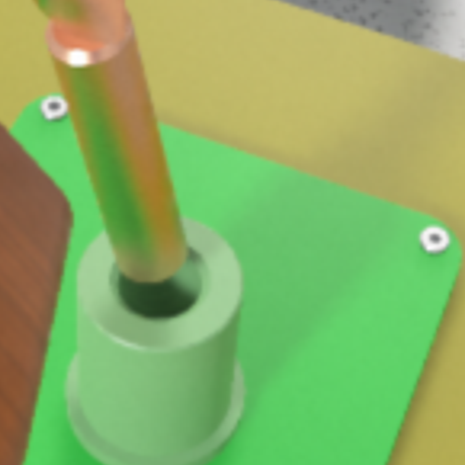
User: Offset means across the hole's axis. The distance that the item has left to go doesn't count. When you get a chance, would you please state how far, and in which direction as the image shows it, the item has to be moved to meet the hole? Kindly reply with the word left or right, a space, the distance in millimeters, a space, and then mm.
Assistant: right 1.2 mm
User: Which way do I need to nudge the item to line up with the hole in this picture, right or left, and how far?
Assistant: Right, 1.2 mm
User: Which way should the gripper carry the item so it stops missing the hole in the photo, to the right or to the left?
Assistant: It should carry it to the right.
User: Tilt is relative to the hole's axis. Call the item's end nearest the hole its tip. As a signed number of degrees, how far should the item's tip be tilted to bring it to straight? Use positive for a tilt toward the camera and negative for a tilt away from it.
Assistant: +4°
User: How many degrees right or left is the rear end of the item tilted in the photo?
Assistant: 10° left.
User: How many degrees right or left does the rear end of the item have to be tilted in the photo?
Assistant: 10° right.
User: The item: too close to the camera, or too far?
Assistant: Too far
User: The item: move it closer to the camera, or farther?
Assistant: Closer
